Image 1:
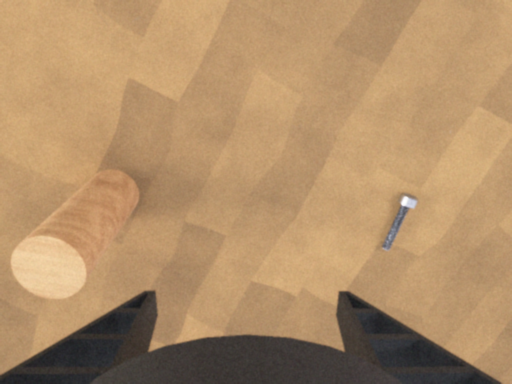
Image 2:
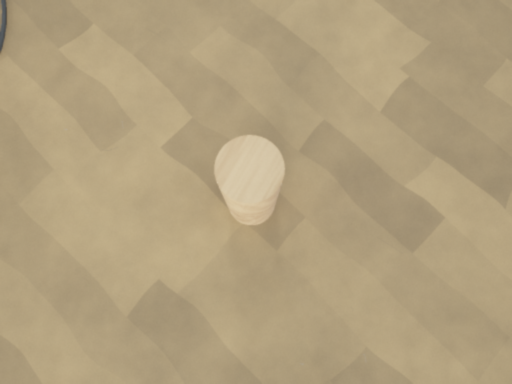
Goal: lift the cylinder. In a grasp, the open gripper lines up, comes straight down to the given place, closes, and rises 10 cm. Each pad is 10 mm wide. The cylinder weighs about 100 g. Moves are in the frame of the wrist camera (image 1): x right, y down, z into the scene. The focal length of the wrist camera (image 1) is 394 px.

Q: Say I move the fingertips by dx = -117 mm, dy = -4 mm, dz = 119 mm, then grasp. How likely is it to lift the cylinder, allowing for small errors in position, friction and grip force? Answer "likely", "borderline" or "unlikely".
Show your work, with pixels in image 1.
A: Open fingertips: (21, 244) and (118, 245)
Their height above the table: 94 mm
Way in: clear.
The fingers overlap it by 26 mm from their tips.
Width at the pads: 42 mm
Once gripped, the pads press on it head-on.
Weight: about 100 g
Center of mass: (87, 223), 2 mm horizontally from the middle of where it's gripped
The pads can hold that.
Answer: likely
